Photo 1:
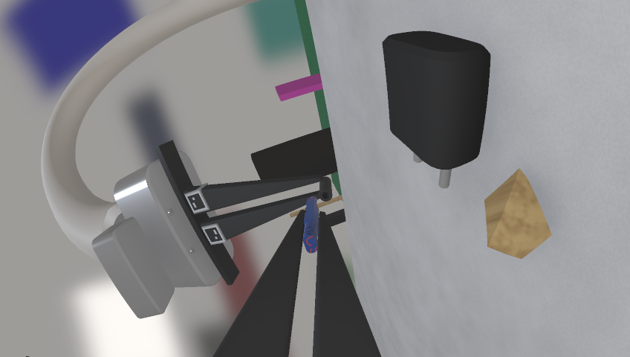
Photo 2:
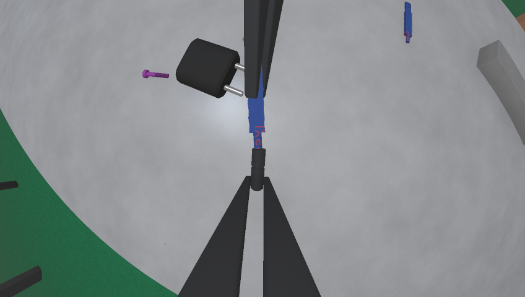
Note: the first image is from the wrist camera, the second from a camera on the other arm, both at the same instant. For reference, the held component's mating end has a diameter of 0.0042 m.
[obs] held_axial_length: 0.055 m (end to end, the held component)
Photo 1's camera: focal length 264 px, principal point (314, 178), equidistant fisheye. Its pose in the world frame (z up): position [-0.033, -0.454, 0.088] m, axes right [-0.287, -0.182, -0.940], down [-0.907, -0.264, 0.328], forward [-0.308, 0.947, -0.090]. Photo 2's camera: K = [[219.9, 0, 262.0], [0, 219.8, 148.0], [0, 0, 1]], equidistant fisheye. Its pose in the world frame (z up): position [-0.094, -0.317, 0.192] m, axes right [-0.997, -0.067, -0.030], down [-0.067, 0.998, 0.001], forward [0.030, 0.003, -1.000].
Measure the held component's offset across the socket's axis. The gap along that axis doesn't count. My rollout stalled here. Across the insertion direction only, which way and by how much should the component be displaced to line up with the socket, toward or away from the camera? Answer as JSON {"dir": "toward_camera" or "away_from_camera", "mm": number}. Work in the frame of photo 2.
{"dir": "away_from_camera", "mm": 7}

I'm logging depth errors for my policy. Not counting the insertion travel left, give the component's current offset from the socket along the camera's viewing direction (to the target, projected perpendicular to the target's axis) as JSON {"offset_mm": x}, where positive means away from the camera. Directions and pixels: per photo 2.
{"offset_mm": -7}

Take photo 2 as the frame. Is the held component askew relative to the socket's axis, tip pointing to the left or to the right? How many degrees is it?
right, 5.9°

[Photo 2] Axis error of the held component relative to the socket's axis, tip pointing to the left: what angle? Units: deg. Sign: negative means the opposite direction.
-5.9

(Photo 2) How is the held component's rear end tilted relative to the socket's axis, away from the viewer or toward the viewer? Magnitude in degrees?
away, 2.9°

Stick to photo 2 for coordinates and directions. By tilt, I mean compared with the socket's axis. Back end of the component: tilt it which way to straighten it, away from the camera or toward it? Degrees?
Toward the camera, 2.9°
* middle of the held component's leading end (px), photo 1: (313, 200)
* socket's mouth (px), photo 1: (325, 195)
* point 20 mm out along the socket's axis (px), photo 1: (326, 211)
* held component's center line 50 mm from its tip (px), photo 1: (310, 238)
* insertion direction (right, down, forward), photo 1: [0.03, -0.33, 0.94]
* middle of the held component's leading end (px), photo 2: (258, 148)
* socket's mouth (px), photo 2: (258, 149)
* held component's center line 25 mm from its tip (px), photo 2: (255, 99)
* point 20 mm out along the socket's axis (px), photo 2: (261, 112)
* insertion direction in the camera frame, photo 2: [-0.06, 0.97, 0.22]
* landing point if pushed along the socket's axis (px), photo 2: (257, 152)
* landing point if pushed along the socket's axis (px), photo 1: (313, 198)

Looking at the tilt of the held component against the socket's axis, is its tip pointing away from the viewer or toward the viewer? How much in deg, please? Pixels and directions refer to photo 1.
away, 6.6°
